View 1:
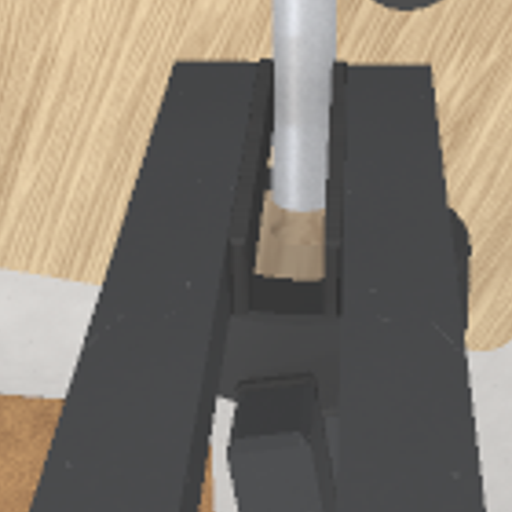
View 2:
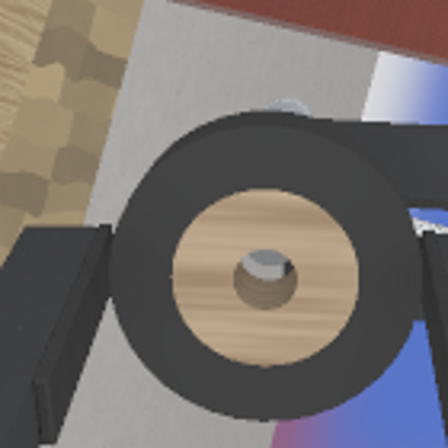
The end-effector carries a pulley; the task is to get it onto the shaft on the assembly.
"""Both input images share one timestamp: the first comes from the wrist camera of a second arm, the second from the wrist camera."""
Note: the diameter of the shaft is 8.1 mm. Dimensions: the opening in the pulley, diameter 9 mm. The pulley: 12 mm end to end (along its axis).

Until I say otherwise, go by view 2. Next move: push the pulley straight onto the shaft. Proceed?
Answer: Yes. It's lined up and straight, so slide it straight on.
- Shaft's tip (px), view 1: (303, 197)
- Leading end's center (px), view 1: (304, 229)
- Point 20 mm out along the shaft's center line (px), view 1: (303, 332)
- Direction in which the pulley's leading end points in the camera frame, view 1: [0.01, -0.96, -0.27]
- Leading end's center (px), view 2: (268, 252)
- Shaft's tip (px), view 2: (270, 241)
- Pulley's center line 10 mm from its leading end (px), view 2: (265, 275)
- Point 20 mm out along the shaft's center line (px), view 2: (264, 287)
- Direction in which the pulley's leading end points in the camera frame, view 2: [0.02, -0.27, 0.96]
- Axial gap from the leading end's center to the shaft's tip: 4.6 mm
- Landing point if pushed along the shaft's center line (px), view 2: (270, 242)
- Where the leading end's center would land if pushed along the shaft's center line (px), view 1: (304, 197)
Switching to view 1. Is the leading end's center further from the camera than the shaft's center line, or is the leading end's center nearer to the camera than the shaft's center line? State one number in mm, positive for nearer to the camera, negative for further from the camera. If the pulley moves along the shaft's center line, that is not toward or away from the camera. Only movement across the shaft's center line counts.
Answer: 0.0
